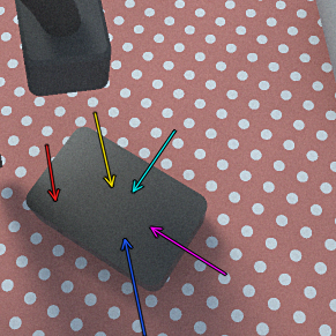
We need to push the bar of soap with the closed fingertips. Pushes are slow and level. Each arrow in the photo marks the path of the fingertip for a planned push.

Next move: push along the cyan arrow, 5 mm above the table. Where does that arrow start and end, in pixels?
From (174, 130) to (133, 191)

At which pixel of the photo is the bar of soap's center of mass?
(118, 208)

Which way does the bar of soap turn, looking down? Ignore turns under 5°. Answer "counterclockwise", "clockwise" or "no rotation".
no rotation
